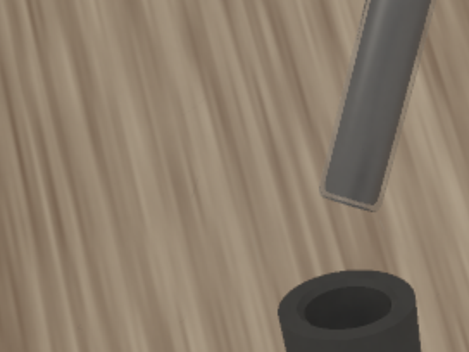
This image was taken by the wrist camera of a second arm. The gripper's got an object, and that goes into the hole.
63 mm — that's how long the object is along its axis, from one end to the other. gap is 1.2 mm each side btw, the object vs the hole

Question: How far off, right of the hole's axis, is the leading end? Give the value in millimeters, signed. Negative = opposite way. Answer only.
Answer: 2.1
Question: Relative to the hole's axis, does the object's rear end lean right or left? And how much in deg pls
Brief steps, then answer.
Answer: Leading end at (348, 204)
20 mm back along its center line: (387, 52)
If it were straight, that would be at (325, 47)
The difference has a component of 63.7 px right
At about 8.09 px/mm, that's 63.7 / 8.09 = 7.9 mm
Its rear end leans asin(7.9 / 20) = 23° that way, so its leading end points left
Final answer: Right, 23°
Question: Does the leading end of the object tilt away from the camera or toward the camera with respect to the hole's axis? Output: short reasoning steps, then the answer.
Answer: If it were straight, the object would be seen about 67° from end-on
It's seen about 87° from end-on
Its rear end leans 87 - 67 = 20° away from the camera, so its leading end points toward the camera
Final answer: Toward
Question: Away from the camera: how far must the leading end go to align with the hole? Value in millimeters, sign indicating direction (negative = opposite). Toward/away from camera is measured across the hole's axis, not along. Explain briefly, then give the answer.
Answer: Leading end at (348, 204), hole at (347, 302)
Gap along the axis ≈ 7.2 mm
Pushed straight in, it lands at (355, 252)
Its miss has a component of 48.4 px away from the camera
Scale that way ≈ 3.58 px/mm
Offset = 48.4 / 3.58 = 13.5 mm
Final answer: -13.5
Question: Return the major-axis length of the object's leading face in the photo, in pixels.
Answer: 59 px
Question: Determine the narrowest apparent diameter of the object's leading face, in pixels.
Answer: 3 px
